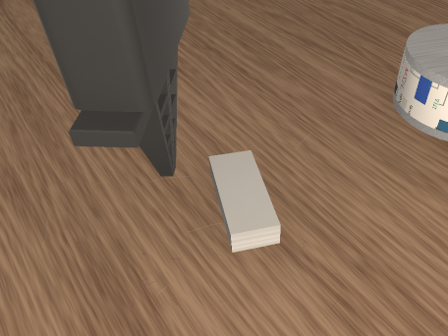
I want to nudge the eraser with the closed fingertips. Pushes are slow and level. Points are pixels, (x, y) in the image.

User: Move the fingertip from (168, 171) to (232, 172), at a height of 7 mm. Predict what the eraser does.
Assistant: It slides, and turns clockwise by about 20° (seen from above).
